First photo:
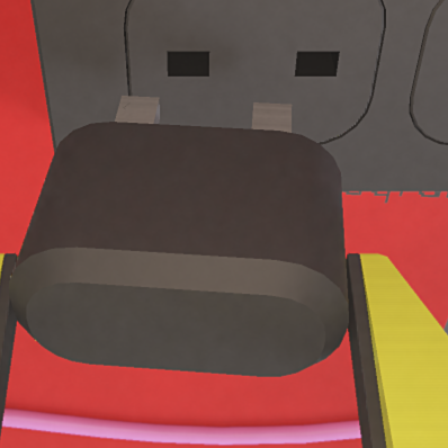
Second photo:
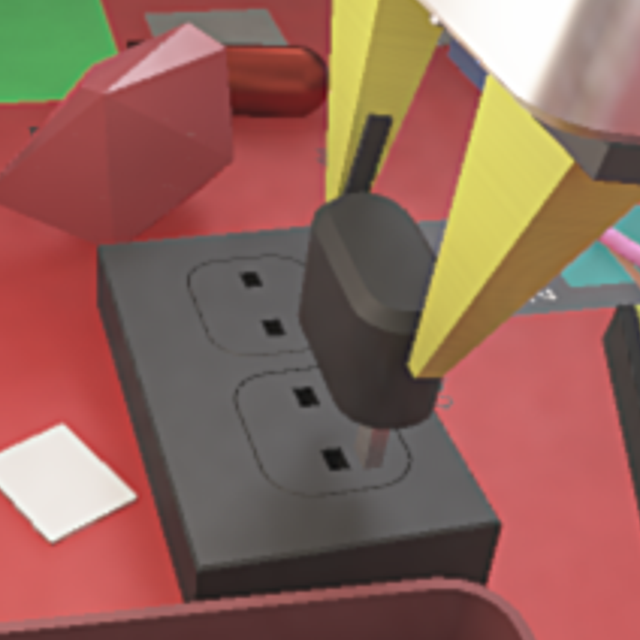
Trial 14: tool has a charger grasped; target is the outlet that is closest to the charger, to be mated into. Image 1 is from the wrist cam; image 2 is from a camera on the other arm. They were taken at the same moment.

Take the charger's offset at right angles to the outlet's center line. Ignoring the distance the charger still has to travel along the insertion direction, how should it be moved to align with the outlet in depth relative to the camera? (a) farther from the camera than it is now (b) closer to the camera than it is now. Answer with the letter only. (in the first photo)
b

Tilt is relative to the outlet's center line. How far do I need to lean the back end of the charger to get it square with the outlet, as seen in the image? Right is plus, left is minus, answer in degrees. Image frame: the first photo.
5.2°

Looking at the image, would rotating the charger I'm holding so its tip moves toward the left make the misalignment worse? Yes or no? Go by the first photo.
No

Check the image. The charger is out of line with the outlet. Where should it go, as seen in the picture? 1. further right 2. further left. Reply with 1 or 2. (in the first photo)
1

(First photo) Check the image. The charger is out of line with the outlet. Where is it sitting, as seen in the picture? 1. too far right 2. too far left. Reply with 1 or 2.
2

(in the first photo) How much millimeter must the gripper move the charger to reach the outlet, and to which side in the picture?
8.2 mm to the right
